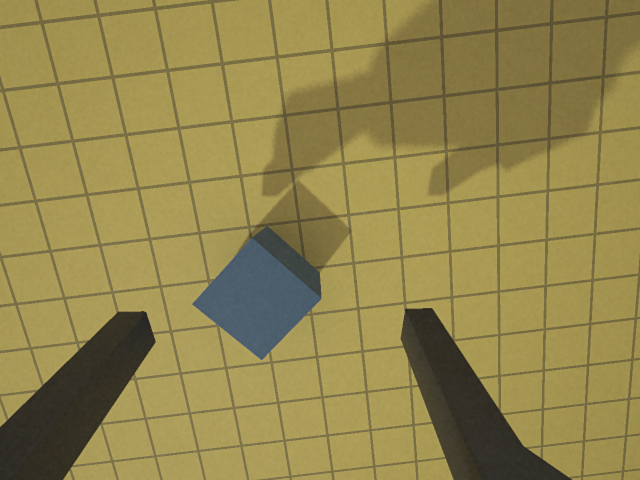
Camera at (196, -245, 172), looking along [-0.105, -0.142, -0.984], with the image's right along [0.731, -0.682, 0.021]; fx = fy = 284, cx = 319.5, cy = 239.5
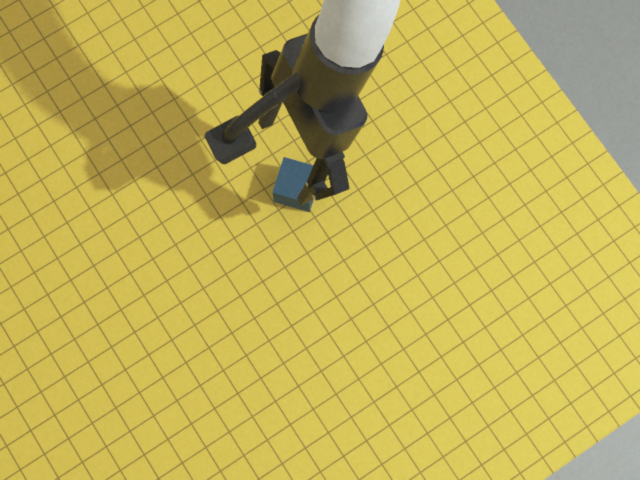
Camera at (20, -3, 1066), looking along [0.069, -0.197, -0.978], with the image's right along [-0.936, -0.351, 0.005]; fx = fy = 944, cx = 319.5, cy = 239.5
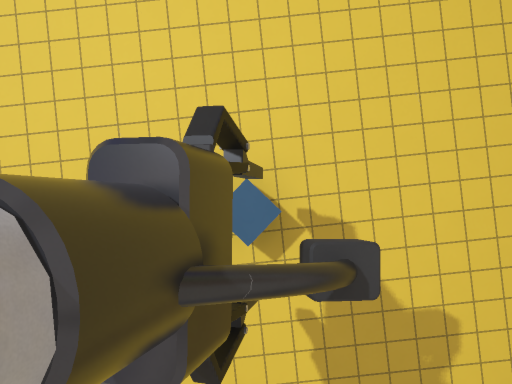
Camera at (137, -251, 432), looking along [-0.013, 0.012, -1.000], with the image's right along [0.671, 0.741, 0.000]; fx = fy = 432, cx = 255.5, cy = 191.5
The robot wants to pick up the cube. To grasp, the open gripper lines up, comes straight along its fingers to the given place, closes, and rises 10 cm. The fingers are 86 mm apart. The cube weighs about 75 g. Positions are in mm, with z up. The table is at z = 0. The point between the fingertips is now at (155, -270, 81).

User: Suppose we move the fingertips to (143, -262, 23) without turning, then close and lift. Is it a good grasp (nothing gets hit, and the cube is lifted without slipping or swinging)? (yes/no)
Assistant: yes
